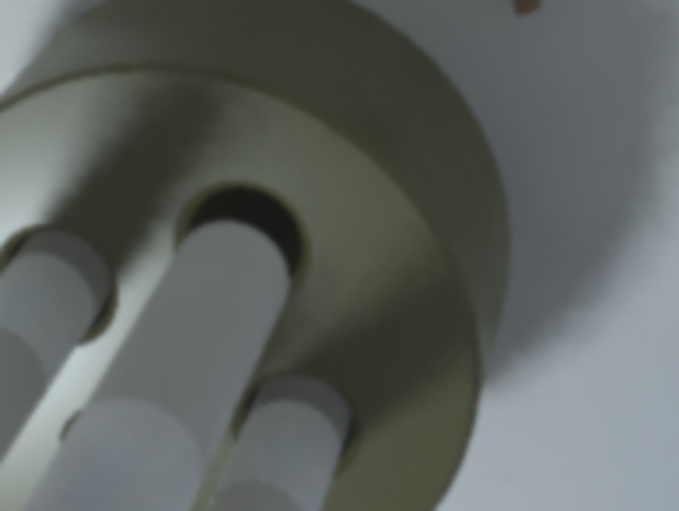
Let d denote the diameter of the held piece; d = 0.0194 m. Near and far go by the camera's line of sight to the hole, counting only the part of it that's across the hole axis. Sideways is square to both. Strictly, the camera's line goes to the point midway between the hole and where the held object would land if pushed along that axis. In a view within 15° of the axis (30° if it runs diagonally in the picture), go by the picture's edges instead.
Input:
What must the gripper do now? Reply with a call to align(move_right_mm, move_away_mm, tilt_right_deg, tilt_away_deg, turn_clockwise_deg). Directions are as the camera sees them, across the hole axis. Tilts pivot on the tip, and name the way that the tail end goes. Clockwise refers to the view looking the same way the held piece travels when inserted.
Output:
align(-0.7, 12.8, 0, 0, 0)
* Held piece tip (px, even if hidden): (231, 275)
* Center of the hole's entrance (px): (241, 248)
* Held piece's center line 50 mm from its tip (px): (147, 433)
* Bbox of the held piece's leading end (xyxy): [179, 225, 283, 324]
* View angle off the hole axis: 28°
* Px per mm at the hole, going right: 5.4
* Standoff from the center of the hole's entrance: 34 mm
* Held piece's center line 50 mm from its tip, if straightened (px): (147, 433)
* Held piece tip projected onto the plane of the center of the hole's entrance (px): (275, 192)
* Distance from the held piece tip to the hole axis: 13 mm
